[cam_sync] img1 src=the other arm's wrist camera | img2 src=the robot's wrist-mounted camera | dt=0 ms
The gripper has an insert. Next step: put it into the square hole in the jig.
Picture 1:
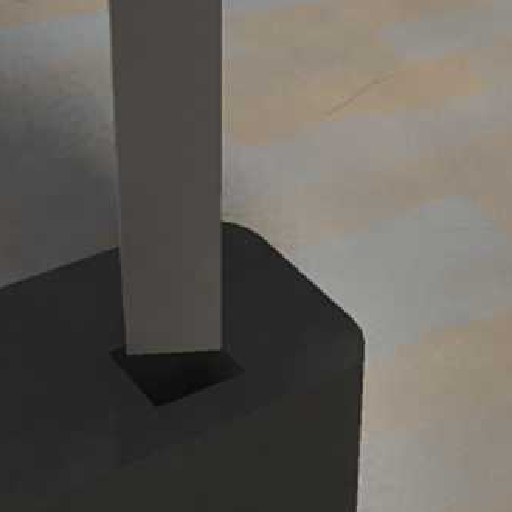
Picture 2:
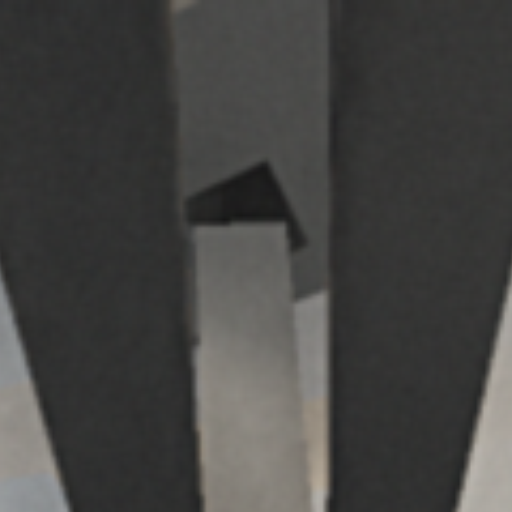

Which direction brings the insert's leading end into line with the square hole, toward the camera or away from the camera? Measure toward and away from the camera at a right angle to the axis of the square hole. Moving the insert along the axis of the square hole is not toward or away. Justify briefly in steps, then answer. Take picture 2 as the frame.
Picture 2: tip at [241, 266], square hole at [244, 224]
Picture 1: tip at [170, 324], square hole at [176, 362]
Let g be the gap along the axis, d the offset away from picture 2's camera, and s the offset to the right in picture 2
s ≈ -0.3 mm
In picture 2 it looks 3.6 mm out along the axis: 0.55 g + 0.84 d = 3.6
In picture 1 it looks 3.4 mm out along the axis: 0.77 g - 0.64 d + 0.02 s = 3.4
Solving: g = 5.2 mm, d = 0.9 mm
Answer: Toward
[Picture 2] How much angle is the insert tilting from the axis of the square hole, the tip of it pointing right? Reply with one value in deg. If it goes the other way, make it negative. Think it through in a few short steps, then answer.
Tip at [241, 266]
30 mm back along its center line: [256, 483]
If it were straight, that would be at [246, 490]
The difference has a component of 10.8 px right
At about 11.96 px/mm, that's 10.8 / 11.96 = 0.9 mm
Its tail end leans asin(0.9 / 30) = 2° that way, so its tip points left
Answer: -2
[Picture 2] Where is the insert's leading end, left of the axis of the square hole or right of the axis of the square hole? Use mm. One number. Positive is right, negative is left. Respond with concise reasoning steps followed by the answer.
Tip at [241, 266], square hole at [244, 224]
Gap along the axis ≈ 5.2 mm
Pushed straight in, it lands at [240, 232]
Its miss has a component of 3.5 px left
Scale that way ≈ 10.58 px/mm
Offset = 3.5 / 10.58 = 0.3 mm
Answer: -0.3
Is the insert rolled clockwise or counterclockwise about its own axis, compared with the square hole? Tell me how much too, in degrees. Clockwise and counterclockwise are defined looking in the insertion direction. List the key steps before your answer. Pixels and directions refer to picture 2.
Across its tip, its midline runs from [197, 268] to [285, 264]
Matched to the square hole, that would run from [202, 285] to [281, 247]
So it's rolled about 25° clockwise
Answer: 25° clockwise
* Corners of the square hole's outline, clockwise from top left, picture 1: [107, 352], [194, 319], [246, 371], [156, 408]
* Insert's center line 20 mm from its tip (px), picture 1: [165, 127]
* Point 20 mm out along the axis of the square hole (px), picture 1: [165, 178]
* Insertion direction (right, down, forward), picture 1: [0.00, 0.78, 0.63]
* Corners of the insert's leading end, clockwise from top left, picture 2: [194, 226], [285, 222], [286, 304], [199, 308]
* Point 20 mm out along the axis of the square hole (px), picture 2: [247, 362]
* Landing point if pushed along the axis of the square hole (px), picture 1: [173, 368]
